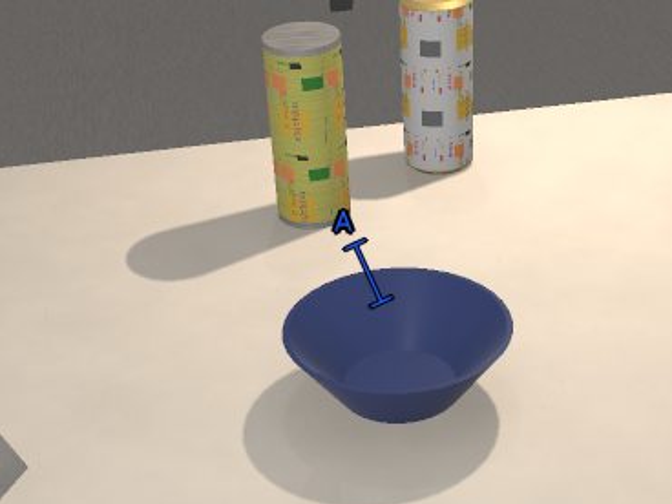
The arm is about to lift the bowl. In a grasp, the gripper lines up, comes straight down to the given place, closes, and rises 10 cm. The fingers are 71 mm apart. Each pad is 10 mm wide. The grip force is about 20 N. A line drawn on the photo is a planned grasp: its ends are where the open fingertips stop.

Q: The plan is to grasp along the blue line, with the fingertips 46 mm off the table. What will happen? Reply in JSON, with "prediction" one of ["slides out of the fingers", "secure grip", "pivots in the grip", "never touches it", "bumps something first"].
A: {"prediction": "never touches it"}
